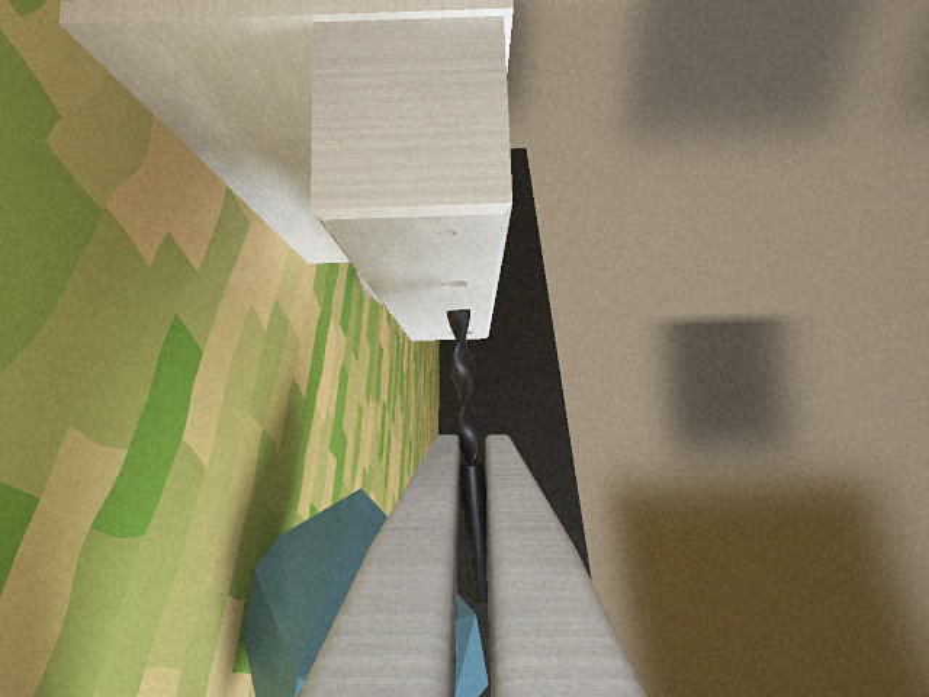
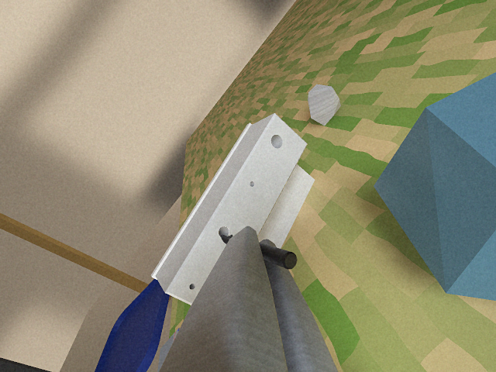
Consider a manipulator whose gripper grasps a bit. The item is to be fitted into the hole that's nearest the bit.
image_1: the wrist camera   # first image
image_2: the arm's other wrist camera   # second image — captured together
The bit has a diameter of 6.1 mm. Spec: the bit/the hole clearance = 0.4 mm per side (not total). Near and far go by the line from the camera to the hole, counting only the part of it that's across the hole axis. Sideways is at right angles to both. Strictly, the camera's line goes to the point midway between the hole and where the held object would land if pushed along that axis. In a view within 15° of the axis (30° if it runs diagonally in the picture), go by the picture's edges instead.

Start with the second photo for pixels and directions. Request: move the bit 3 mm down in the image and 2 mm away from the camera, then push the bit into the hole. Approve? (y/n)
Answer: No. That move goes the wrong way. Swing the bit's rear end 3° away from the camera, pivoting on its leading end. Shift the bit 3 mm up in the image and 2 mm away from the camera. Then push it straight in.
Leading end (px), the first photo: x=458, y=310
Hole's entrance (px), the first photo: x=454, y=284
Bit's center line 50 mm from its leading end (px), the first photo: x=475, y=516
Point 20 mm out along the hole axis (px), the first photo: x=456, y=360
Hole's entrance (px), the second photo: x=224, y=232
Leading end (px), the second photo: x=224, y=238
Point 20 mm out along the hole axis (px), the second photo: x=238, y=236
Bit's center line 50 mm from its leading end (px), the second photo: x=265, y=252
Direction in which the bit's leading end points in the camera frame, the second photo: [-0.42, 0.06, 0.91]
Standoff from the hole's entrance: 8 mm
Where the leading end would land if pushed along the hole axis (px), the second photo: x=219, y=236
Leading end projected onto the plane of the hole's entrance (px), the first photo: x=457, y=280
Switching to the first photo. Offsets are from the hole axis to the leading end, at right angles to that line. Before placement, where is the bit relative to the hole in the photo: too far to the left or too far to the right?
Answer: It's too far to the right.
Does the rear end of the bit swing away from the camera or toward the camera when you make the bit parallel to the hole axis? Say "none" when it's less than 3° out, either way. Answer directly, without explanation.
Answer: none
